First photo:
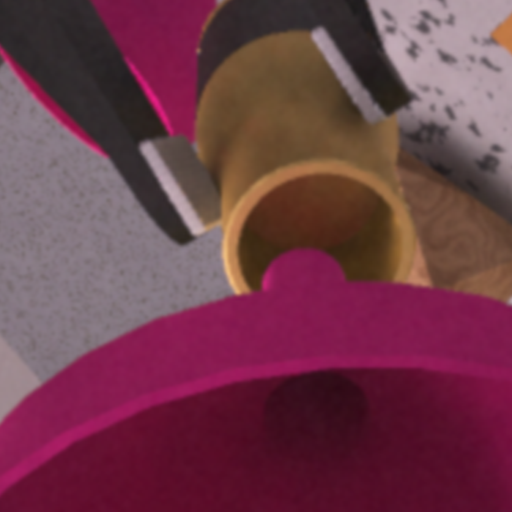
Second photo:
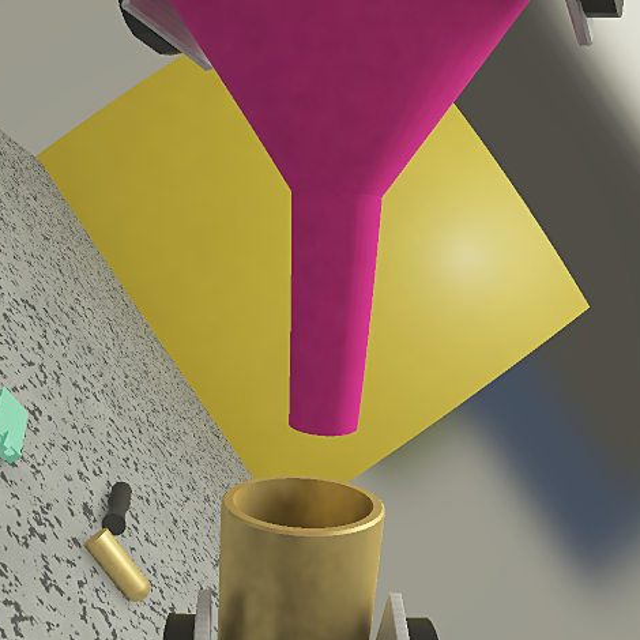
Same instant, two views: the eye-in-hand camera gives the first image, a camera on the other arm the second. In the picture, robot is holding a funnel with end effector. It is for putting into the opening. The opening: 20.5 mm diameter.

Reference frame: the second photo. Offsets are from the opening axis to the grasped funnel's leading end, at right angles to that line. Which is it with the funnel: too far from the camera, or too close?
Too close to the camera, 2.1 mm.
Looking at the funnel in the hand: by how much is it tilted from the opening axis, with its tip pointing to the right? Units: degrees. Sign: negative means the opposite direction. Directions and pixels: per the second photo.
-1
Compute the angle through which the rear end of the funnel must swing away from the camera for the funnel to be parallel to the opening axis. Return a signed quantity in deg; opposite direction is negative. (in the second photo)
3
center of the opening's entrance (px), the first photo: (320, 249)
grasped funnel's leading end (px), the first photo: (304, 286)
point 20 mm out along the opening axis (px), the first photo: (335, 324)
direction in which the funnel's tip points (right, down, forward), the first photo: [0.00, -0.21, 0.98]
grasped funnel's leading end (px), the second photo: (323, 425)
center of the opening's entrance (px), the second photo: (303, 500)
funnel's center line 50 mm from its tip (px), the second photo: (342, 55)
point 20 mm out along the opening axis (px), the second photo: (311, 364)
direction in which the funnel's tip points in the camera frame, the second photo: [-0.04, 0.98, 0.22]
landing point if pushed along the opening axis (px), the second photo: (317, 507)
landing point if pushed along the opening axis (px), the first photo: (297, 243)
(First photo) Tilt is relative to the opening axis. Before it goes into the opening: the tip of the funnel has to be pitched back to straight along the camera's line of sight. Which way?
Toward the lens
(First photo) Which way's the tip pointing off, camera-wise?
Away from the camera.
